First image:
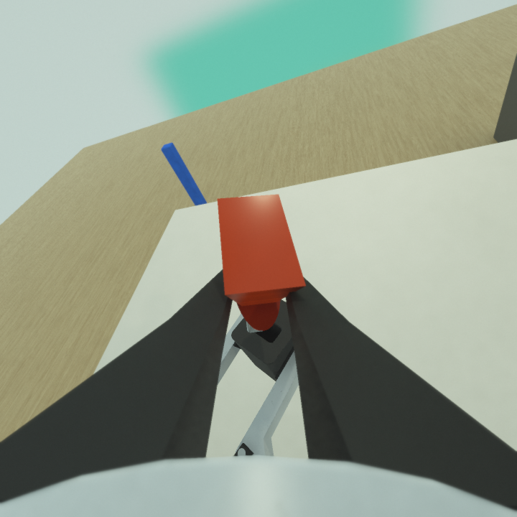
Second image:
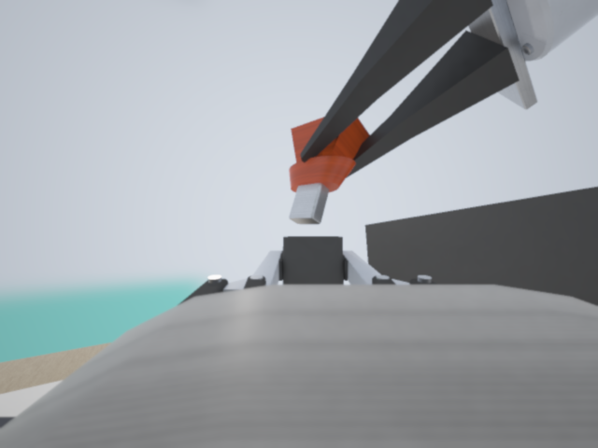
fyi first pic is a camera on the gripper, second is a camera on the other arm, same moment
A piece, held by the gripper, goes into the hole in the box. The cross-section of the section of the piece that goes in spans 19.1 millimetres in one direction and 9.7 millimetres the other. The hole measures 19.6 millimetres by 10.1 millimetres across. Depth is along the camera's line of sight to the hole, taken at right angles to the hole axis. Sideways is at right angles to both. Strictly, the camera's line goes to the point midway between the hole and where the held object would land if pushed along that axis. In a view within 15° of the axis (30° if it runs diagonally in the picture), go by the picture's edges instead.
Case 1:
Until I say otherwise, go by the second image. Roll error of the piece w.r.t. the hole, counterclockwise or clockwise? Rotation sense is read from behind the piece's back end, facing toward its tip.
clockwise
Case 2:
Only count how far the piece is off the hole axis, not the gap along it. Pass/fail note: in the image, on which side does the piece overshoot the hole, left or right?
Left
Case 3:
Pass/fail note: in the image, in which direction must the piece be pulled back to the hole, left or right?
Right
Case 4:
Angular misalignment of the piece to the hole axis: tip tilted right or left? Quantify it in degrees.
left, 15.0 degrees
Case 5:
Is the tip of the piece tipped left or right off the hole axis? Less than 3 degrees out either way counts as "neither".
left
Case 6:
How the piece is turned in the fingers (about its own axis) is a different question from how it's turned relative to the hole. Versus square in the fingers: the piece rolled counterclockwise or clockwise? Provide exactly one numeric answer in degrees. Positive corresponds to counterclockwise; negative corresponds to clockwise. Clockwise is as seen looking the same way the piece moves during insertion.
+9.0
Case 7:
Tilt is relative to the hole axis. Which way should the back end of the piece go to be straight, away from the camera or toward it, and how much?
Toward the camera, 10.8 degrees.
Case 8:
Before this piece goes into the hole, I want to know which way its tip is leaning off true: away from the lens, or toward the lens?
Toward the lens
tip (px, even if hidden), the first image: (254, 316)
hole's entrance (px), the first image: (263, 327)
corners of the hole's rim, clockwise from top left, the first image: (256, 312), (282, 329), (271, 343), (246, 326)
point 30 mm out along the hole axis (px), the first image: (246, 300)
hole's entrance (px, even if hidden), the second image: (310, 238)
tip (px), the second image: (304, 221)
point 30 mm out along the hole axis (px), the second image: (309, 187)
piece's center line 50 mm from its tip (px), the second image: (324, 149)
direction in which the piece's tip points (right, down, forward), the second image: [-0.26, 0.92, -0.29]
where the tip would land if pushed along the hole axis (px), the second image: (304, 238)
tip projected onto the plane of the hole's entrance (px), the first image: (259, 324)
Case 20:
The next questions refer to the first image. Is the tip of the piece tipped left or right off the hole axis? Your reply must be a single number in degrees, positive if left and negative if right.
+14.8
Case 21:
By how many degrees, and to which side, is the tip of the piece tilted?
14.8° to the left
